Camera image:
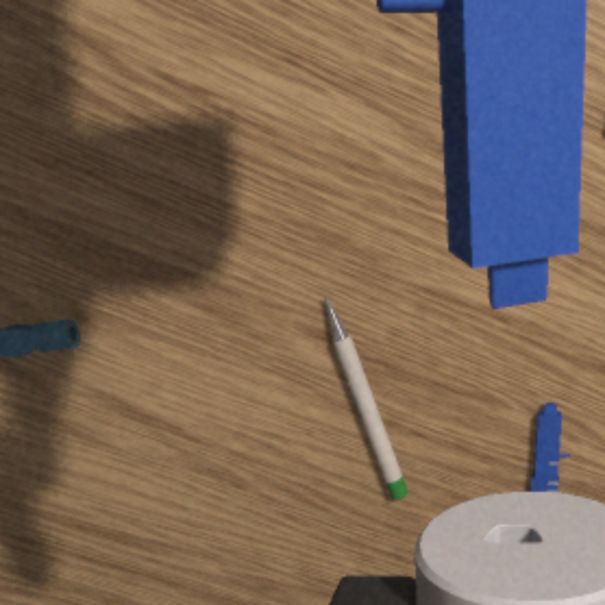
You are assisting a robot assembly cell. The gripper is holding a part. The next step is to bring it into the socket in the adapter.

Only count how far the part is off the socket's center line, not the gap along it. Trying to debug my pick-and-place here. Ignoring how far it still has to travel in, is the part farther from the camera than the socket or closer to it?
Closer

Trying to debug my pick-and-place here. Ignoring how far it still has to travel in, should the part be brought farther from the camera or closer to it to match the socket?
Farther

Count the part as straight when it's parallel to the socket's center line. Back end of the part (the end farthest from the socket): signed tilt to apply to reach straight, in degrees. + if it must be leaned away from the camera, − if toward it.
8.7°

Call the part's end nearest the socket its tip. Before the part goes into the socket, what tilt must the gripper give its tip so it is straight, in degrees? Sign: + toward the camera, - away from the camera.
+8.7°

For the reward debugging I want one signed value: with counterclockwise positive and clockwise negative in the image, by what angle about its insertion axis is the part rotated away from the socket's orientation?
26.6°

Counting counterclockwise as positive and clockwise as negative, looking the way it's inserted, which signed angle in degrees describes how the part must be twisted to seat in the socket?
-26.6°
